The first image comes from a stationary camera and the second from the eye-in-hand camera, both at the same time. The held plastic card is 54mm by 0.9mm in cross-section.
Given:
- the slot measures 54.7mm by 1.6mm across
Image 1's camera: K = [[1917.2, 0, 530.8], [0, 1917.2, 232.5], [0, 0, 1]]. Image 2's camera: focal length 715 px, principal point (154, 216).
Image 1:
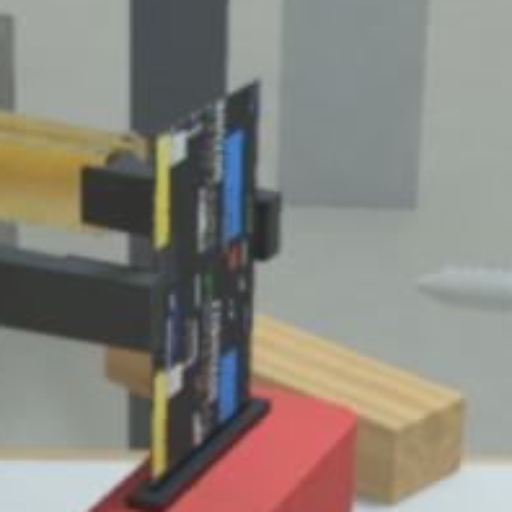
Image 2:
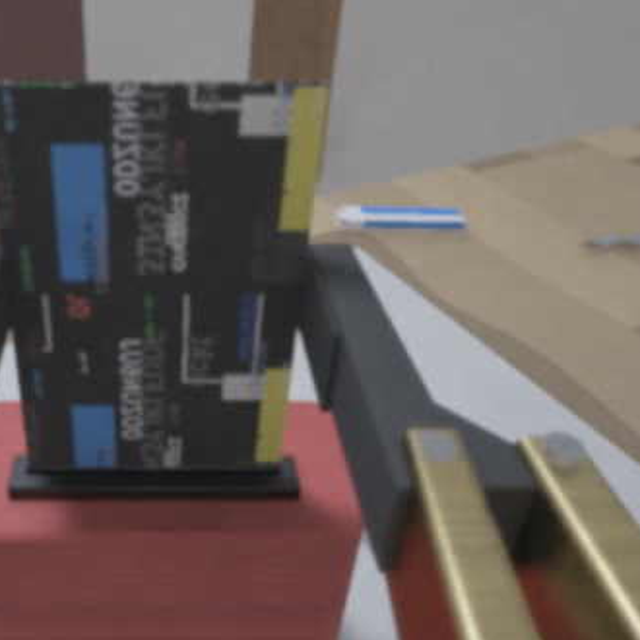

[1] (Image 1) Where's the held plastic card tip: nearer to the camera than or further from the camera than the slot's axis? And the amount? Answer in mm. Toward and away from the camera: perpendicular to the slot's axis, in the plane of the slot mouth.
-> 0.0 mm
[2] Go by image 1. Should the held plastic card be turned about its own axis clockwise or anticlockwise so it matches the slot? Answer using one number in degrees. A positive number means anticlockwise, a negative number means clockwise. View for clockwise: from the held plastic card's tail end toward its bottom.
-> 0
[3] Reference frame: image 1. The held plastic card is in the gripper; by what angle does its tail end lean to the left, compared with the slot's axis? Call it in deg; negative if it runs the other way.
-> 0
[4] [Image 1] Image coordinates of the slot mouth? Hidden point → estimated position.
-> (202, 443)
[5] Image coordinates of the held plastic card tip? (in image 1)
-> (203, 437)
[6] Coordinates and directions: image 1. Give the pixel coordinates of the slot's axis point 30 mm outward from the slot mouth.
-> (205, 332)
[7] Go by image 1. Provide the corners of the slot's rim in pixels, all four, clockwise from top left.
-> (149, 489), (245, 401), (251, 402), (155, 490)
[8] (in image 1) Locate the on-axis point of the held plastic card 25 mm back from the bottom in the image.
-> (205, 345)
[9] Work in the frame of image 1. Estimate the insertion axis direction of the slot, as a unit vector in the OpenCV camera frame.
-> [-0.08, 0.93, 0.35]
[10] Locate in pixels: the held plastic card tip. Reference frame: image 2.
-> (154, 465)
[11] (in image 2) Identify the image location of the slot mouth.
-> (154, 470)
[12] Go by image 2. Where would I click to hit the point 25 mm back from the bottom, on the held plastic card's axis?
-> (154, 378)
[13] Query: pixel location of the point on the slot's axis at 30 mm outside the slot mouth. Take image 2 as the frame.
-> (154, 365)
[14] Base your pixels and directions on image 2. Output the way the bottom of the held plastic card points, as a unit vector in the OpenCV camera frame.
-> [0.00, 0.86, 0.50]
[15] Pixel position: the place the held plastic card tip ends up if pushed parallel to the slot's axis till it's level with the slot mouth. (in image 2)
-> (154, 470)
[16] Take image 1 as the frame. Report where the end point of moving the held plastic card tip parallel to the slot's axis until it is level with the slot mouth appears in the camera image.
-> (202, 443)
